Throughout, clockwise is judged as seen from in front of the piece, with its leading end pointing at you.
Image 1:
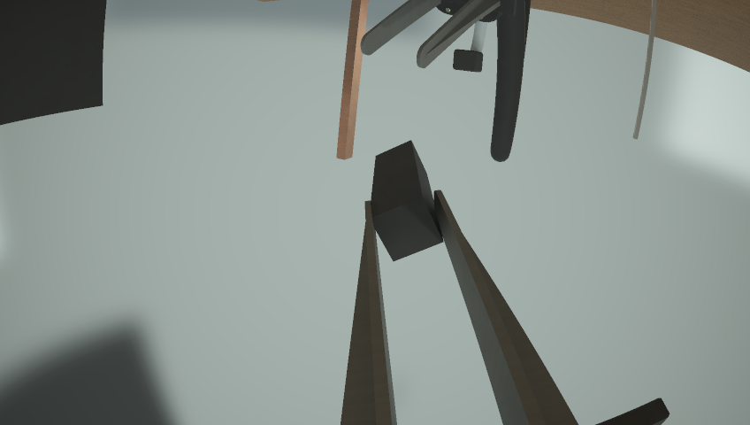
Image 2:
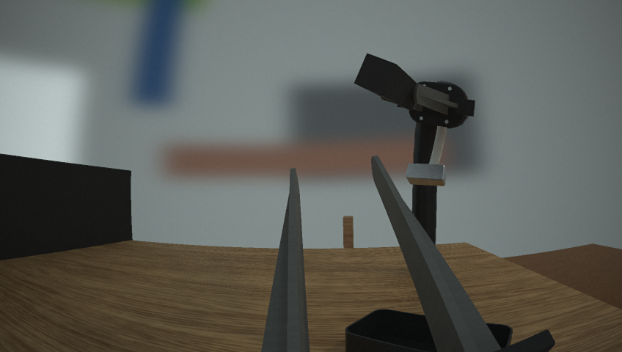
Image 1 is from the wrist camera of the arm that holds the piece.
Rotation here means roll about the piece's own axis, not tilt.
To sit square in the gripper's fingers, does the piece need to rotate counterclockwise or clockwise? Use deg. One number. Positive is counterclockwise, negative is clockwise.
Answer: +18
